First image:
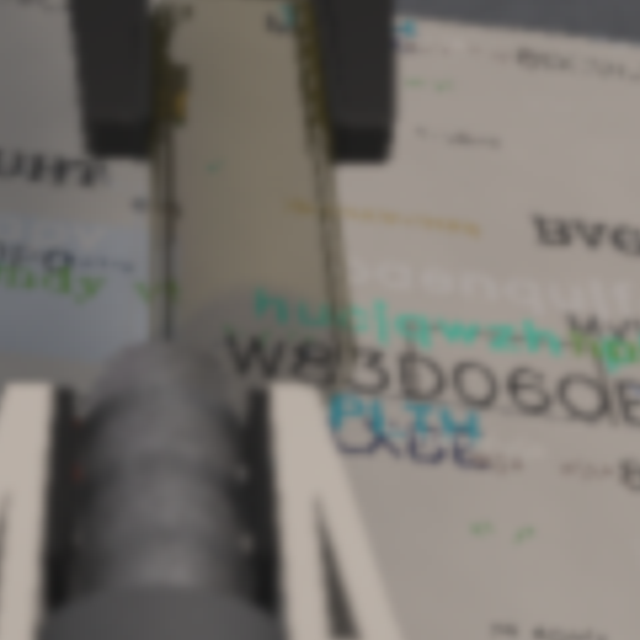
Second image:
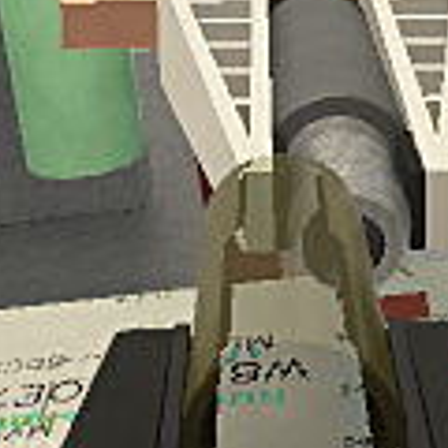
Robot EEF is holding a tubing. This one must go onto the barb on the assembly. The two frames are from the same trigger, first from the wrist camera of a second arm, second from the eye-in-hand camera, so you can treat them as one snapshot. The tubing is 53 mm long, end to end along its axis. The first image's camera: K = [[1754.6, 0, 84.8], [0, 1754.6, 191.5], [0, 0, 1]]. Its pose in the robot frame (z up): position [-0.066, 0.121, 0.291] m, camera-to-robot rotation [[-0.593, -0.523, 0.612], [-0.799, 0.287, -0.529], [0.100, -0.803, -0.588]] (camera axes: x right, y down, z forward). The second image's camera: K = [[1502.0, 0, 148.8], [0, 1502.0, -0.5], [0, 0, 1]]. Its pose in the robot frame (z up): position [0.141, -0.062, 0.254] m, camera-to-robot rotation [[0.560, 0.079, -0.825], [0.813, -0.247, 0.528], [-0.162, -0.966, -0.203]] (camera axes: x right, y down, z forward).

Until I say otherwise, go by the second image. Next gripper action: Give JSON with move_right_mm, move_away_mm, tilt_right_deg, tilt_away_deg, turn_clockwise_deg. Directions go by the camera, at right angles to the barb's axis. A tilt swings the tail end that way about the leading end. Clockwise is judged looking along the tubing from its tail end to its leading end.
{"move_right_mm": 7.7, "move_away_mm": 3.1, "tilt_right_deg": 0, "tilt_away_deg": 0, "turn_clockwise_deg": 0}
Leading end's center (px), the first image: (252, 360)
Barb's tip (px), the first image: (160, 388)
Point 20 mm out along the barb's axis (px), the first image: (160, 241)
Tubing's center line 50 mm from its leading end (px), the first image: (233, 42)
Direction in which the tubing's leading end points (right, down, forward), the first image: [-0.03, 0.62, -0.79]
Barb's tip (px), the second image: (352, 244)
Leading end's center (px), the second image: (282, 228)
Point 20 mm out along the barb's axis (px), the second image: (365, 311)
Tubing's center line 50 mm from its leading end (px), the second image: (292, 431)
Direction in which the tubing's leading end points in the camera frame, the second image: [0.07, -0.18, 0.98]
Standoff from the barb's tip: 1.0 mm
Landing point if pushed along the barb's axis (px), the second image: (282, 225)
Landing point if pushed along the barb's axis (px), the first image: (253, 369)
